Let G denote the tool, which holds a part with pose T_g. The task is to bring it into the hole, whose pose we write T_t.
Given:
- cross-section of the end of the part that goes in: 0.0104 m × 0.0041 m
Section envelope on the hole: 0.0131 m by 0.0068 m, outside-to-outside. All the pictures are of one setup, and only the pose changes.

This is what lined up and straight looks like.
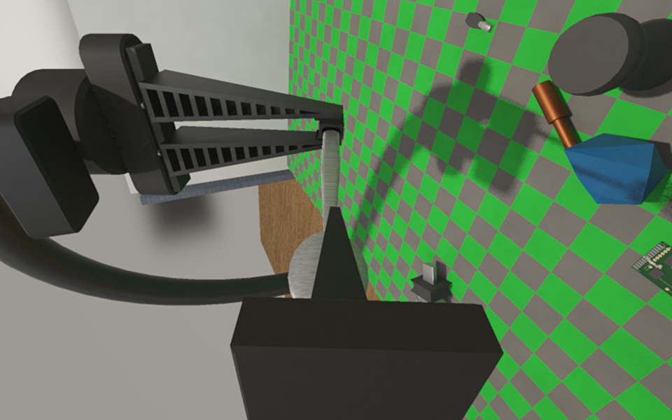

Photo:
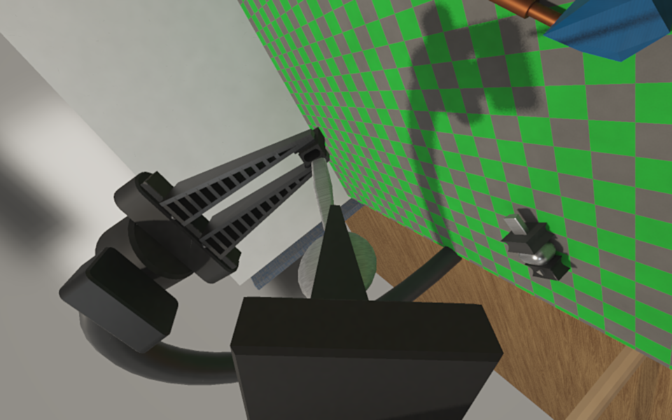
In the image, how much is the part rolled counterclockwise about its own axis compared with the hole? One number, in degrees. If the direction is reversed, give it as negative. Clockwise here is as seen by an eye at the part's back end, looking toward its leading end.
-14.0

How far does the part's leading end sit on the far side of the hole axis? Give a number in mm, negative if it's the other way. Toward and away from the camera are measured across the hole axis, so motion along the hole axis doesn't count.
1

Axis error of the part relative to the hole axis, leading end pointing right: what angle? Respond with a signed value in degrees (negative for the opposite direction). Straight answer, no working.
-2.6
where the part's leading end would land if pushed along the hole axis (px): (318, 156)
